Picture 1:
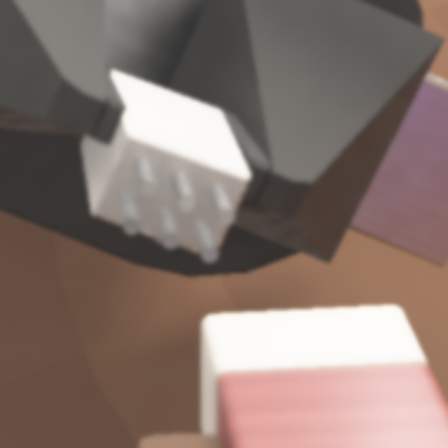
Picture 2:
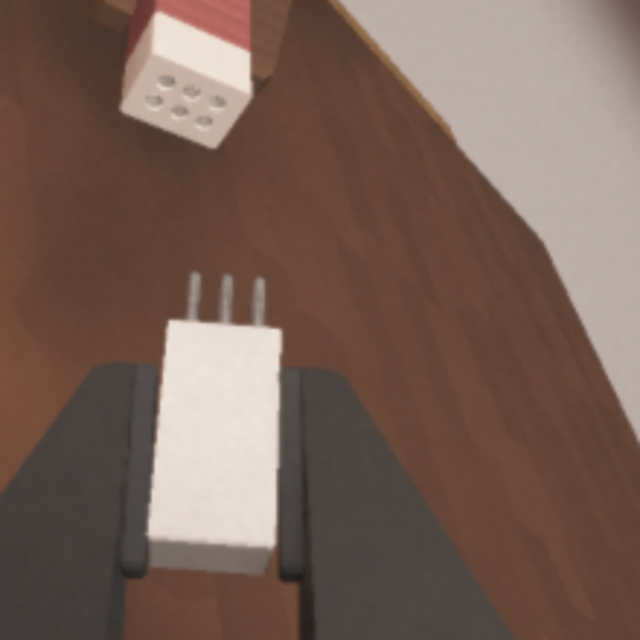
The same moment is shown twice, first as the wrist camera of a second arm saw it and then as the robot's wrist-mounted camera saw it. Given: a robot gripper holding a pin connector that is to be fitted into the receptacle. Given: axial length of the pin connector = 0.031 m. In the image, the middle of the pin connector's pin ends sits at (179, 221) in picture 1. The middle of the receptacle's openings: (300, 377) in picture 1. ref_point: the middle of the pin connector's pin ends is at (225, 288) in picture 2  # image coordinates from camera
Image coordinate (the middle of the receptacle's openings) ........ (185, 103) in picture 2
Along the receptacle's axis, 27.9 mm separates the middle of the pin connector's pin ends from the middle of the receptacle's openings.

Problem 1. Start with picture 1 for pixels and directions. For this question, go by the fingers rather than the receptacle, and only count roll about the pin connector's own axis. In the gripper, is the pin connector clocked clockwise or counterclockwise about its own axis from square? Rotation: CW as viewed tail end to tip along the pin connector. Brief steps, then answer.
Across its tip, its midline runs from (134, 205) to (223, 237)
Square in the fingers, that would run from (135, 203) to (222, 239)
So it's rolled about 3° clockwise
Final answer: clockwise
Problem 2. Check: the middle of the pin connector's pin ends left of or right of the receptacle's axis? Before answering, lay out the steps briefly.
Tip at (179, 221), receptacle at (300, 377)
Gap along the axis ≈ 27.9 mm
Pushed straight in, it lands at (217, 375)
Its miss has a component of 79.7 px left
Scale that way ≈ 14.51 px/mm
Offset = 79.7 / 14.51 = 5.5 mm
Final answer: left
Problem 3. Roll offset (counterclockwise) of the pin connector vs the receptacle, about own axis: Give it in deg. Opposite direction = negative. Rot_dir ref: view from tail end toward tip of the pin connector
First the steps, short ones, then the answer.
Across its tip, its midline runs from (134, 205) to (223, 237)
Matched to the receptacle, that would run from (131, 224) to (227, 219)
So it's rolled about 24° counterclockwise
Final answer: +24
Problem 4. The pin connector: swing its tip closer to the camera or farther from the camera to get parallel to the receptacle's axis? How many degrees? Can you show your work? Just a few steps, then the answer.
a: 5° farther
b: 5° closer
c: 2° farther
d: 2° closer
Tip at (179, 221)
30 mm back along its center line: (150, 128)
If it were straight, that would be at (149, 104)
The difference has a component of 23.5 px farther from the camera
At about 9.6 px/mm, that's 23.5 / 9.6 = 2.4 mm
Its tail end leans asin(2.4 / 30) = 5° that way, so its tip points closer to the camera
Final answer: a
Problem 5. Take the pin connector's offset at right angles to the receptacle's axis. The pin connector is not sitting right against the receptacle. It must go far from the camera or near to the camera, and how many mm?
Far from the camera, by 1.9 mm.
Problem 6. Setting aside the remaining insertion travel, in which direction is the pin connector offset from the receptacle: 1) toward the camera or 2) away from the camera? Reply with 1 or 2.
1
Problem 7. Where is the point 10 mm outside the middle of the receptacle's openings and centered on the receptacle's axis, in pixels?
(280, 315)
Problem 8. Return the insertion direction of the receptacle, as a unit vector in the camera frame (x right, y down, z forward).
[0.02, 0.44, -0.90]
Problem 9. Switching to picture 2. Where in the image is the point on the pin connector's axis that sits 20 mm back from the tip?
(215, 453)
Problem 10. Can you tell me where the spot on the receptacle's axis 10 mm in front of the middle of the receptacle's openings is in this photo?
(182, 158)
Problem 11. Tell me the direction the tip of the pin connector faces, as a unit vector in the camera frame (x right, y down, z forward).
[0.05, -0.84, 0.55]
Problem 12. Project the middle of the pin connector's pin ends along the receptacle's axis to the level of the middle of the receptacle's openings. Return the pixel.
(228, 117)
